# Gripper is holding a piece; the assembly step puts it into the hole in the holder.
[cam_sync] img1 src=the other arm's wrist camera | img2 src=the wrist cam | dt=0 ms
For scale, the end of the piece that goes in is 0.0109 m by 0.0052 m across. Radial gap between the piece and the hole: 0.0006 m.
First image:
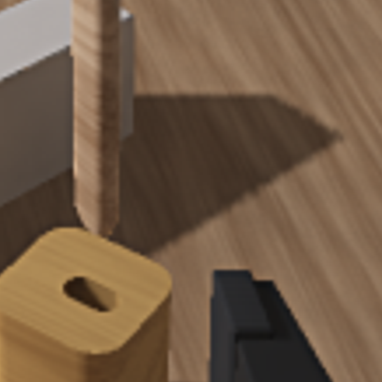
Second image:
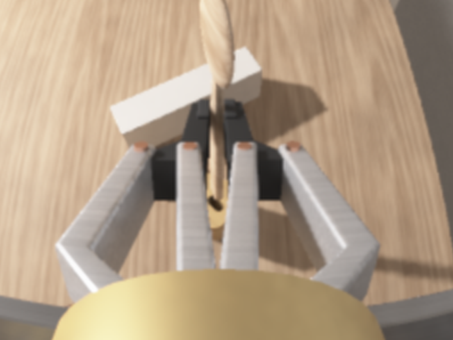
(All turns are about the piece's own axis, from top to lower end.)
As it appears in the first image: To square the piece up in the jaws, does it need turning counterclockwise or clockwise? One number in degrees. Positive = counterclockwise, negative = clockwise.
-20

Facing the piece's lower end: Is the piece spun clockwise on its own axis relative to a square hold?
Yes

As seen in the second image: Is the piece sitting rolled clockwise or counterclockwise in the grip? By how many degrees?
Counterclockwise, 20°

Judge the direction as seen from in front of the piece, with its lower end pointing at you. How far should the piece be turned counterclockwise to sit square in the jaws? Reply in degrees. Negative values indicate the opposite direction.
20
